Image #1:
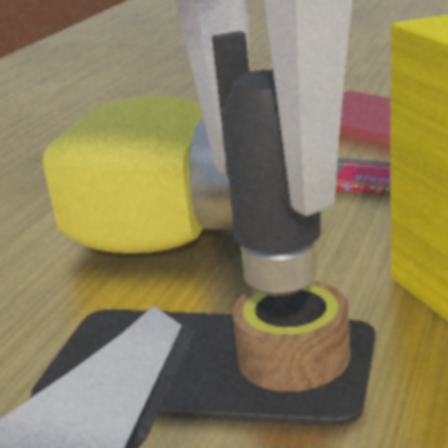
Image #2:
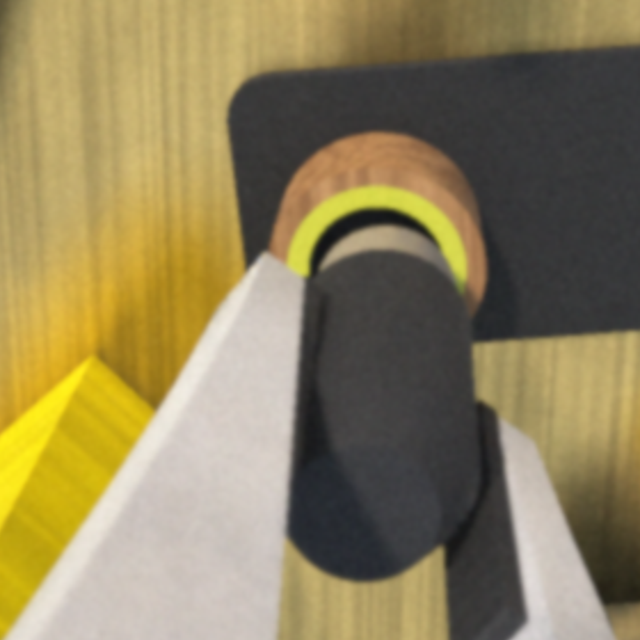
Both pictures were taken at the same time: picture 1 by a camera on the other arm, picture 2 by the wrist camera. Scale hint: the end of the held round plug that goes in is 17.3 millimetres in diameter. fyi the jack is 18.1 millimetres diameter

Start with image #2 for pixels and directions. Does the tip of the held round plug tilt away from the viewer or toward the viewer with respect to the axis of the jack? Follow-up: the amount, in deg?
away, 1 deg

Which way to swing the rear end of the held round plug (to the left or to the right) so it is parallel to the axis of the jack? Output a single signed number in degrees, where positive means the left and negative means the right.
-1

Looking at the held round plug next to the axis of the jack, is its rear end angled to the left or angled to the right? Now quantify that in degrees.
left, 1 deg

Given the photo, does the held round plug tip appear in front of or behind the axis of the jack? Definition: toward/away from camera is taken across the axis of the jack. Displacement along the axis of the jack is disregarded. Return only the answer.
in front

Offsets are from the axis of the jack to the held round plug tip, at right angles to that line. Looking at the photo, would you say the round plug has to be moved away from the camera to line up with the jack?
Yes
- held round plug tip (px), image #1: (280, 282)
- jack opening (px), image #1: (290, 307)
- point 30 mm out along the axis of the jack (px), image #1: (283, 198)
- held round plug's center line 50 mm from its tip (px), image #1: (268, 81)
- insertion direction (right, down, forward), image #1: [0.00, 0.86, 0.51]
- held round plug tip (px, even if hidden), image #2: (387, 284)
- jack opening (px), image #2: (377, 270)
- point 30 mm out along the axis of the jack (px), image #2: (369, 382)
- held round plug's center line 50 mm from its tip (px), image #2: (363, 512)
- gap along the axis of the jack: 8.3 mm
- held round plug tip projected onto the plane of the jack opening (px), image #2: (388, 258)
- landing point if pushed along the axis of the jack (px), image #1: (283, 311)

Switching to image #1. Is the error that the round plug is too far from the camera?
No
